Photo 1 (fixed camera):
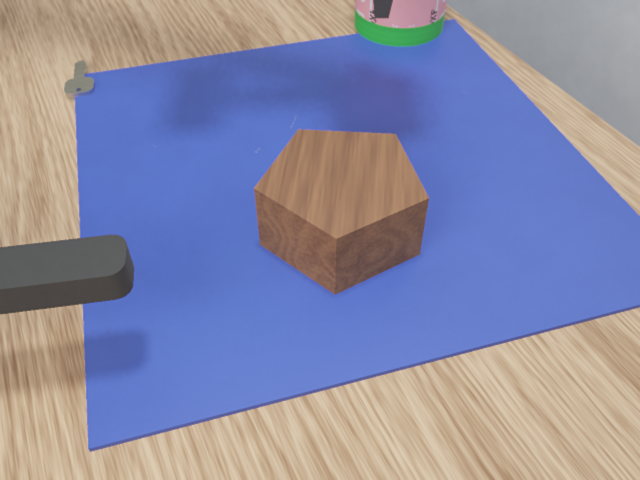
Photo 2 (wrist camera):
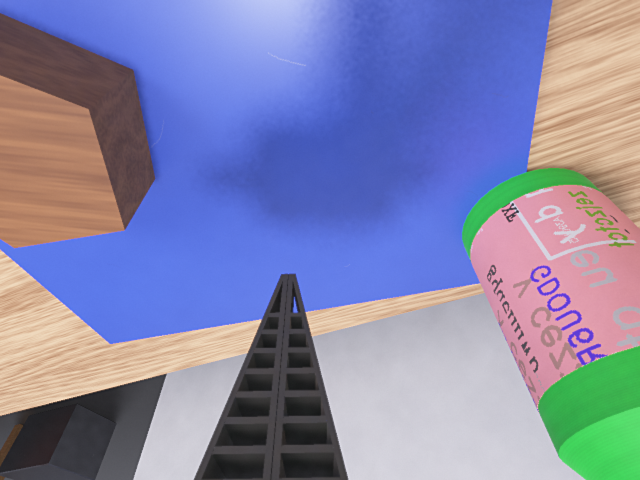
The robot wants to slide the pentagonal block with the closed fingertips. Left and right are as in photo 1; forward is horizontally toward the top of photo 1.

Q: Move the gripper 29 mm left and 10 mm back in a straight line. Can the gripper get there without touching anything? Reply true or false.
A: true
